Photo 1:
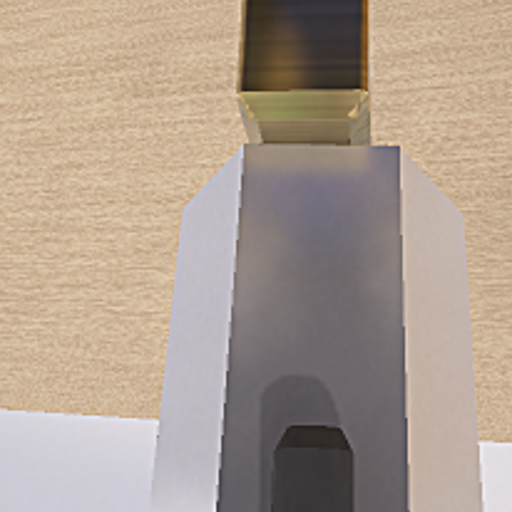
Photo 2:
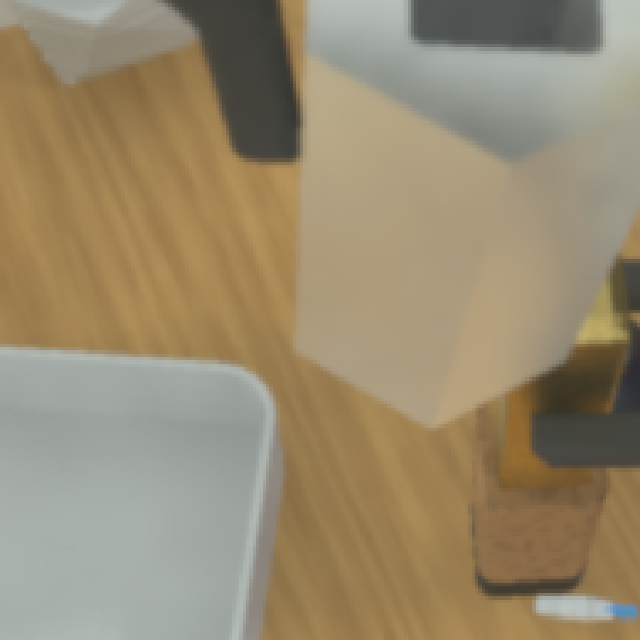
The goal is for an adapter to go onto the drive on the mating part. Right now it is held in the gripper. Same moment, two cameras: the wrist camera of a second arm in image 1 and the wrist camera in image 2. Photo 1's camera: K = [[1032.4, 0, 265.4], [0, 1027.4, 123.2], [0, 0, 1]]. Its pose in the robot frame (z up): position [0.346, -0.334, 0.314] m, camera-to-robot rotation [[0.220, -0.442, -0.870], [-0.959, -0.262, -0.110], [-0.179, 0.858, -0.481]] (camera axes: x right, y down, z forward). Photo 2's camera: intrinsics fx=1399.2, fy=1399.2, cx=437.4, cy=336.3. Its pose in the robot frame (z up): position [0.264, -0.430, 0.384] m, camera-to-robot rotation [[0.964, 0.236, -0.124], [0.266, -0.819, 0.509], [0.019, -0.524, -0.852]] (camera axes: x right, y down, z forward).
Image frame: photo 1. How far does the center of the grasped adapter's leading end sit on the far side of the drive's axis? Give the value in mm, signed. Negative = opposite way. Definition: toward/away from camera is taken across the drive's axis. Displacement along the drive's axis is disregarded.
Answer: 13.5
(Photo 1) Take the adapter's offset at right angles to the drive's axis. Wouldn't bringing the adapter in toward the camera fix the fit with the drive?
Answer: Yes
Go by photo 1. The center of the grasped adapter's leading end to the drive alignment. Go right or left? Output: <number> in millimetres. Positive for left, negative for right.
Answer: 1.8
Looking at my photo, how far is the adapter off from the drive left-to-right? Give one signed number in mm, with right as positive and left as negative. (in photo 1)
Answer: +1.8 mm
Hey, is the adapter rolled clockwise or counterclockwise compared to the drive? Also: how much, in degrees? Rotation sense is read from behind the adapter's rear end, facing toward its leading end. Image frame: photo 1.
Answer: clockwise, 3 degrees
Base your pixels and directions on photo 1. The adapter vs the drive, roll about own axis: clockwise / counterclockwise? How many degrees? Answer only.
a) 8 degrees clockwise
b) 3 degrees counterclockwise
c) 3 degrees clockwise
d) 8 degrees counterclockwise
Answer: c
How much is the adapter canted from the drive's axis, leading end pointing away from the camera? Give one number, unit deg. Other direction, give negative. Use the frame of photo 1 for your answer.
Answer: 7
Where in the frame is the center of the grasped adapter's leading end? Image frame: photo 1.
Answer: (321, 209)
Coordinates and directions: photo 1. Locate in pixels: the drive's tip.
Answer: (305, 139)
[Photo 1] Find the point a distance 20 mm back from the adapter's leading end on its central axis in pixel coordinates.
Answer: (317, 385)
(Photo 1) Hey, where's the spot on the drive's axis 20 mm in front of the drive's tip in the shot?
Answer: (300, 337)
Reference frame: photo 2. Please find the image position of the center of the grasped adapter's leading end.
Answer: (430, 286)
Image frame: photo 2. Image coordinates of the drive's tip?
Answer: (564, 278)
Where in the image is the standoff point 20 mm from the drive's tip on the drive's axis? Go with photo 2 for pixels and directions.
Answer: (578, 179)
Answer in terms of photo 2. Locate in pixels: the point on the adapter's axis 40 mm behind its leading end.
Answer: (485, 51)
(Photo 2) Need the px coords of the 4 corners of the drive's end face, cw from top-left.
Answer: (508, 236), (610, 229), (622, 322), (517, 329)
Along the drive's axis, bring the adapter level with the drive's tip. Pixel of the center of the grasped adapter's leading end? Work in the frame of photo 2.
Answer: (431, 294)
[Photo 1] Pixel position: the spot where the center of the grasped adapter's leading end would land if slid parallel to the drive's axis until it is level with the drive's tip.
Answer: (322, 194)
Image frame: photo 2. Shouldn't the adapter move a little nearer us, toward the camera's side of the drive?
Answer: No
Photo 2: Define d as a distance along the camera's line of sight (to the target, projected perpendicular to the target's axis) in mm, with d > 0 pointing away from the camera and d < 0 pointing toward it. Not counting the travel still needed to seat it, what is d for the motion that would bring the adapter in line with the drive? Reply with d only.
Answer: 2.4
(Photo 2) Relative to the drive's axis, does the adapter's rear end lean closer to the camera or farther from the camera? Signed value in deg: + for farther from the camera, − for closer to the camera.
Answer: 1
